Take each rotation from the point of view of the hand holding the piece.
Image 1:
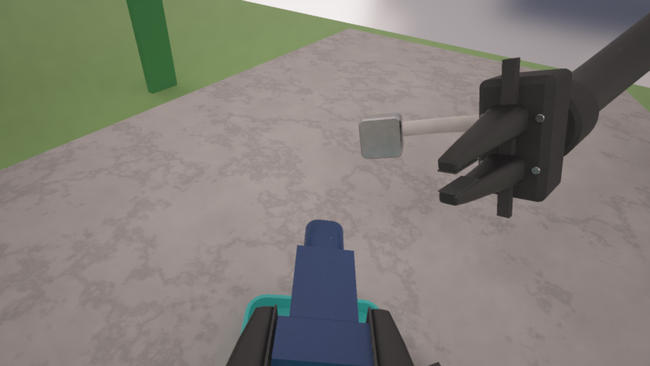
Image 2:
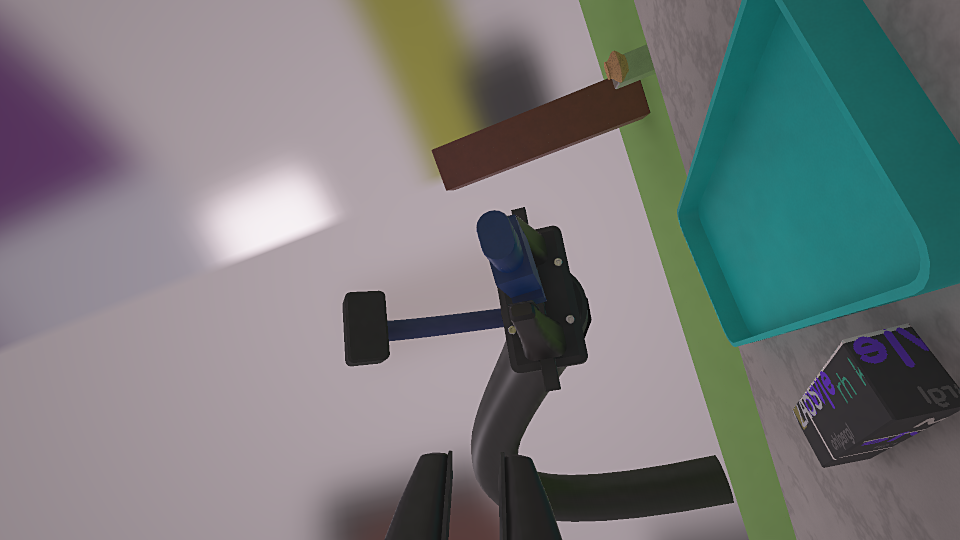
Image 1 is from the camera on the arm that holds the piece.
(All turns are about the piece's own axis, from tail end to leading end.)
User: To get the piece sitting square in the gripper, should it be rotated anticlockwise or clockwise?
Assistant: Anticlockwise
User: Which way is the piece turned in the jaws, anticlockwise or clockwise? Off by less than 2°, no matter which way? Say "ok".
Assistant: Clockwise
